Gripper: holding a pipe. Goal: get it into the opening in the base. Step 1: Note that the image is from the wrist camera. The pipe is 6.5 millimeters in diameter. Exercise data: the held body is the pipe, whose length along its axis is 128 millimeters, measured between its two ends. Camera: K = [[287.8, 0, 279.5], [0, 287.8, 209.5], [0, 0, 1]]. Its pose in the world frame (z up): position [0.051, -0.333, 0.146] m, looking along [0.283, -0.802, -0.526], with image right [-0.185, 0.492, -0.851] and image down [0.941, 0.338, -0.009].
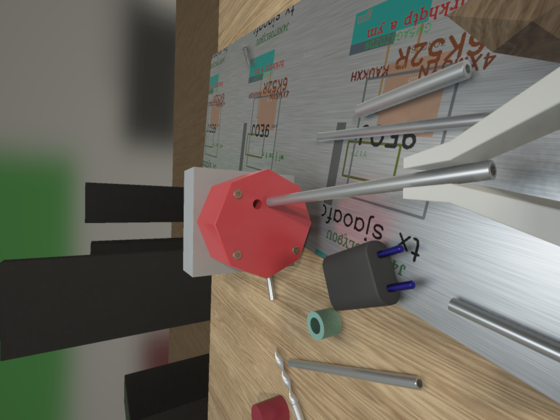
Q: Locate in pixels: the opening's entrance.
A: (257, 204)
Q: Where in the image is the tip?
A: (270, 201)
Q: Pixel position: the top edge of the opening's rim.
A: (257, 199)
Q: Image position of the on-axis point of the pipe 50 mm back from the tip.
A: (321, 194)
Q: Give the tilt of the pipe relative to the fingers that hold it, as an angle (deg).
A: 18°
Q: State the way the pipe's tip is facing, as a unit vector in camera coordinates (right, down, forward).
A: [-0.58, 0.06, 0.81]
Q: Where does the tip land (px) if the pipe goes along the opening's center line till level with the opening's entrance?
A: (267, 201)
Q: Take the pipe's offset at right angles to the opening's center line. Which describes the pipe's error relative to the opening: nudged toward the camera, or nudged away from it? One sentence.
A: It's nudged away from the camera.
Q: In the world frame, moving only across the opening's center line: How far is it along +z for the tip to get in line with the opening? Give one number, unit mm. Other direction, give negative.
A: 8.0
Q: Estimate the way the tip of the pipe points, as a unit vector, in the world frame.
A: [0.39, -0.92, 0.07]
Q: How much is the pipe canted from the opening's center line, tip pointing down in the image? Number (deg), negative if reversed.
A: 4
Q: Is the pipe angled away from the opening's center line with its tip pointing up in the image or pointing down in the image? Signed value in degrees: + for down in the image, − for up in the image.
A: 4
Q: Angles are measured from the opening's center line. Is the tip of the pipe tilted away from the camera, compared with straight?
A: No
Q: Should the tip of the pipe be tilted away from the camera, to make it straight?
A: Yes
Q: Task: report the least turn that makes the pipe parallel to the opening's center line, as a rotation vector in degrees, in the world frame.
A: [4, 1, -4]
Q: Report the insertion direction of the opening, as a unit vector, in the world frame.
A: [0.33, -0.94, 0.00]
